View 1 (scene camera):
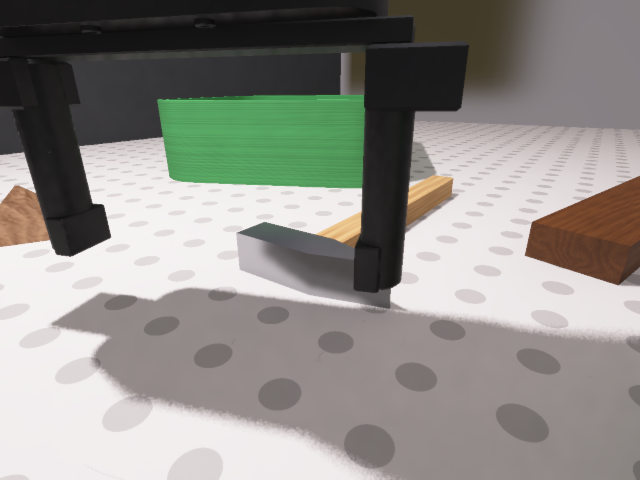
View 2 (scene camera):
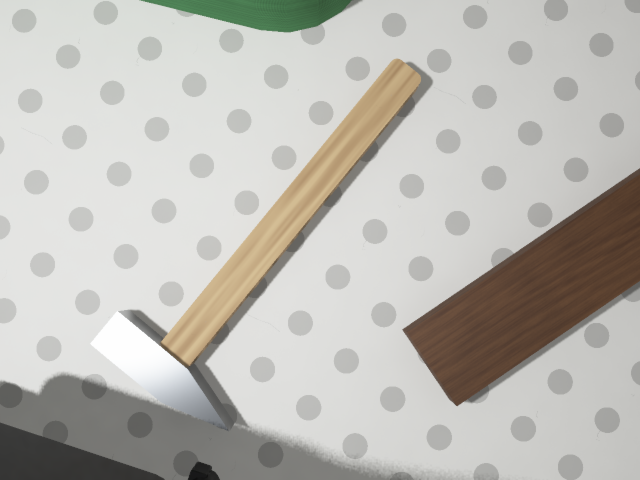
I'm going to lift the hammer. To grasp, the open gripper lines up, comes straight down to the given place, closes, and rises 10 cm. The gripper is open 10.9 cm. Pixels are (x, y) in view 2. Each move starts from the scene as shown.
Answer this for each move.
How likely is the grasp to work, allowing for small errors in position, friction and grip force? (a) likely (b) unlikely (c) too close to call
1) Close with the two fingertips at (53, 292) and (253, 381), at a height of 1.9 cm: b
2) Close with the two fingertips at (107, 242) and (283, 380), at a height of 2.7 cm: b
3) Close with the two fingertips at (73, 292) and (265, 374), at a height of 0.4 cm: a
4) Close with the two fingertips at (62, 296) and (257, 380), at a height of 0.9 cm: a
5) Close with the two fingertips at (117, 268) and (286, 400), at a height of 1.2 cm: a
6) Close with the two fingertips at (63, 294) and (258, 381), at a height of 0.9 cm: a
